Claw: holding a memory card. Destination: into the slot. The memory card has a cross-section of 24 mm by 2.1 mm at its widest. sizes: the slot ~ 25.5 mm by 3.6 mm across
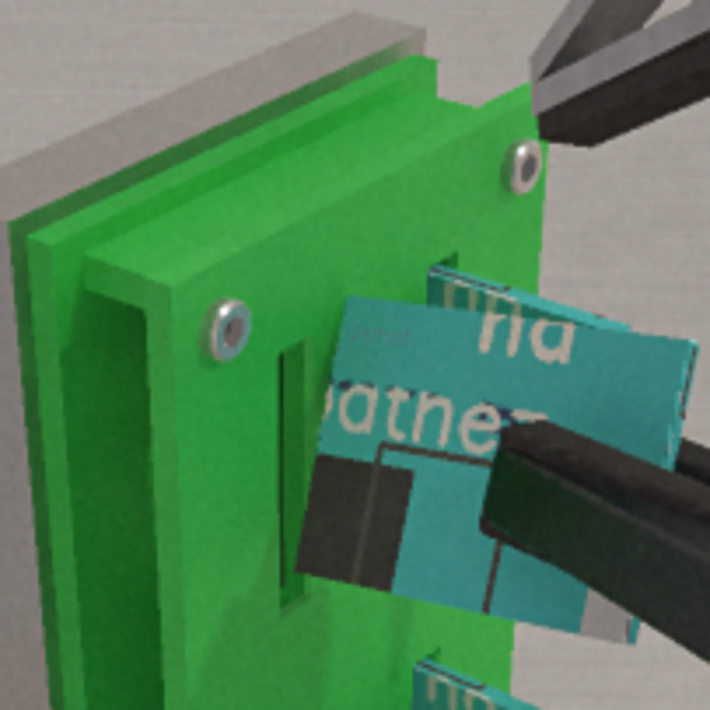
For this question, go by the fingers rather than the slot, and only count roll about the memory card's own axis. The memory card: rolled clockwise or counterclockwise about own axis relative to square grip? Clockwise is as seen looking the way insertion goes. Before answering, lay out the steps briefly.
Across its leading end, its midline runs from (298, 572) to (352, 296)
Square in the fingers, that would run from (315, 571) to (334, 294)
So it's rolled about 13° clockwise
Answer: clockwise
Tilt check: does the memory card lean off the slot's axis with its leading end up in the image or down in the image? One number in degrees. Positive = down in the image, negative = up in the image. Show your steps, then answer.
Leading end at (325, 435)
10 mm back along its center line: (423, 453)
If it were straight, that would be at (419, 471)
The difference has a component of 18.4 px up in the image
At about 12.08 px/mm, that's 18.4 / 12.08 = 1.5 mm
Its back end leans asin(1.5 / 10) = 9° that way, so its leading end points down in the image
Answer: +9
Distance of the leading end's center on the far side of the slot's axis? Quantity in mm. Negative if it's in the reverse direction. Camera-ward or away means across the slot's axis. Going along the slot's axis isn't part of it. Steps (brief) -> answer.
Leading end at (325, 435), slot at (295, 482)
Gap along the axis ≈ 1.9 mm
Pushed straight in, it lands at (307, 429)
Its miss has a component of 7.7 px towards the camera
Scale that way ≈ 6.23 px/mm
Offset = 7.7 / 6.23 = 1.2 mm
Answer: -1.2
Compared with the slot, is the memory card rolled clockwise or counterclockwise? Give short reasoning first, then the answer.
Across its leading end, its midline runs from (298, 572) to (352, 296)
Matched to the slot, that would run from (338, 558) to (310, 304)
So it's rolled about 30° clockwise
Answer: clockwise
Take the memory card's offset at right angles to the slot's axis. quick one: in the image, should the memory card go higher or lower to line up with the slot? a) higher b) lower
b
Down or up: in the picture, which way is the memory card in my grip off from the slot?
up
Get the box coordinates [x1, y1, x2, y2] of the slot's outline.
[281, 341, 308, 613]
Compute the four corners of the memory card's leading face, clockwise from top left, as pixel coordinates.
(345, 294), (358, 298), (304, 573), (291, 571)
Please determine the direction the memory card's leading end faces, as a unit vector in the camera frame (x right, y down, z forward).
[-0.79, -0.23, 0.56]
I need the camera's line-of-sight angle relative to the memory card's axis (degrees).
57
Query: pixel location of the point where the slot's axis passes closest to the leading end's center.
(312, 488)
